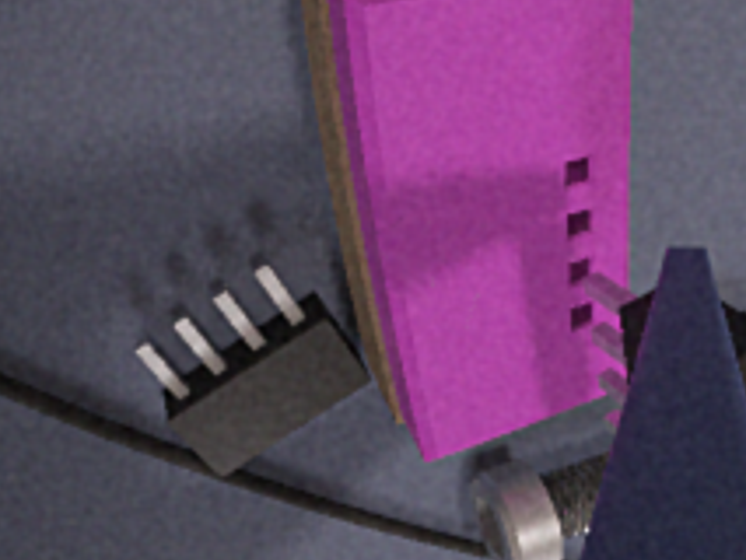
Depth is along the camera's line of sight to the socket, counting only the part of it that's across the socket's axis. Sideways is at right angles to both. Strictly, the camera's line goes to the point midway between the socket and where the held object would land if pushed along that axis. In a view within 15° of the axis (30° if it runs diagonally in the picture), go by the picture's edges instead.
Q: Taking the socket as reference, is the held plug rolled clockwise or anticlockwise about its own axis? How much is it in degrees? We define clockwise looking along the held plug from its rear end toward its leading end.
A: anticlockwise, 4°

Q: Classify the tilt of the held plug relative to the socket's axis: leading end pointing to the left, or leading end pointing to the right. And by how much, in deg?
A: left, 8°

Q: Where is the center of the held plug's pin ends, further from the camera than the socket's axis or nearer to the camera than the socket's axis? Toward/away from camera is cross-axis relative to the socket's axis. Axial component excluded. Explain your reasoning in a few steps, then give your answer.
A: Leading end at (601, 355), socket at (580, 248)
Gap along the axis ≈ 11.7 mm
Pushed straight in, it lands at (562, 310)
Its miss has a component of 33.0 px further from the camera
Scale that way ≈ 5.13 px/mm
Offset = 33.0 / 5.13 = 6.4 mm
Answer: further

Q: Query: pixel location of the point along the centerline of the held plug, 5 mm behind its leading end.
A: (624, 372)

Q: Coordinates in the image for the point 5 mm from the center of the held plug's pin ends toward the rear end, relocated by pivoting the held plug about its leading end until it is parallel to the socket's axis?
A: (620, 375)
